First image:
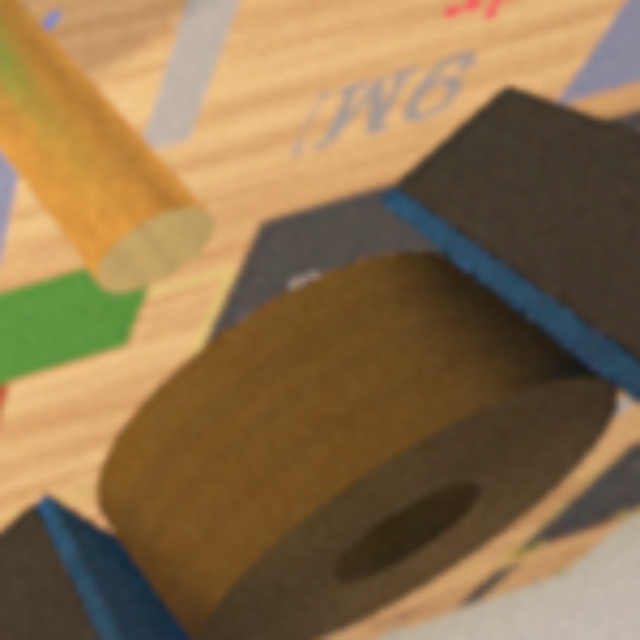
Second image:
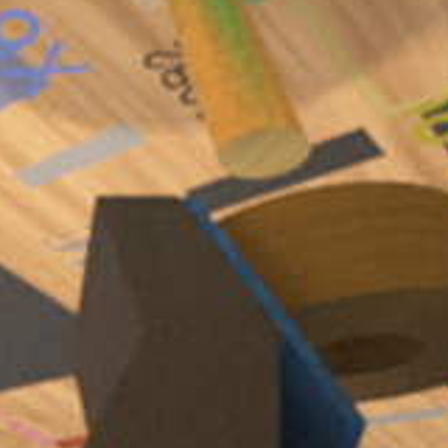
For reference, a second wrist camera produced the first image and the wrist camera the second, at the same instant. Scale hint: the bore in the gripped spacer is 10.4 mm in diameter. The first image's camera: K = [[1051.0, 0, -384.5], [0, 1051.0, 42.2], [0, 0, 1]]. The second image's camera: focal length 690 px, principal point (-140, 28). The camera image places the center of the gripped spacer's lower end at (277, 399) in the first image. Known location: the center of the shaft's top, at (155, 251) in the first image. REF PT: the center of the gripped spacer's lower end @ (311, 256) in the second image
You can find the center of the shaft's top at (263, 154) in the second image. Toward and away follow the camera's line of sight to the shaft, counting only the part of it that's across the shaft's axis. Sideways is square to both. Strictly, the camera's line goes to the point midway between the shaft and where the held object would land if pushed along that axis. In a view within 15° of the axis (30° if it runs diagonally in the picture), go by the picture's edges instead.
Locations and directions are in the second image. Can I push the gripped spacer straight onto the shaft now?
No. Tilt the gripped spacer's rear end 4° to the left and 3° toward the viewer, pivoting on its leading end. Move the gripped spacer 0.7 mm to the left and 0.7 mm away from the viewer. Then push it straight on.
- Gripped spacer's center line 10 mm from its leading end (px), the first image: (405, 533)
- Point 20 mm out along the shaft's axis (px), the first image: (348, 489)
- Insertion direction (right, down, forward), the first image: [-0.25, -0.62, 0.74]
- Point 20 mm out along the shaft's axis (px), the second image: (327, 320)
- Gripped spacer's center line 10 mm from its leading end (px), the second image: (359, 355)
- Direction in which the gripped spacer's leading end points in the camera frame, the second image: [0.02, -0.70, 0.72]
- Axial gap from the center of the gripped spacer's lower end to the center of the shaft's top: 13.7 mm
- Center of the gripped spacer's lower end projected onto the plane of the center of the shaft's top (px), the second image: (268, 149)
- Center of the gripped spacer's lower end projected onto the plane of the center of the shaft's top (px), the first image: (152, 246)
